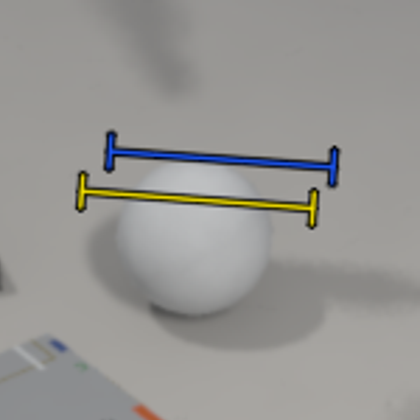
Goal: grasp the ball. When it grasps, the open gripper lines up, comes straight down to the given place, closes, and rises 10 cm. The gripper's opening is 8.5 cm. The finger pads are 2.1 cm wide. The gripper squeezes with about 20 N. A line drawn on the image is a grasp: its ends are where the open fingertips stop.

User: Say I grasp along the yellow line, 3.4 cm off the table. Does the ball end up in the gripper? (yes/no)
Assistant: yes
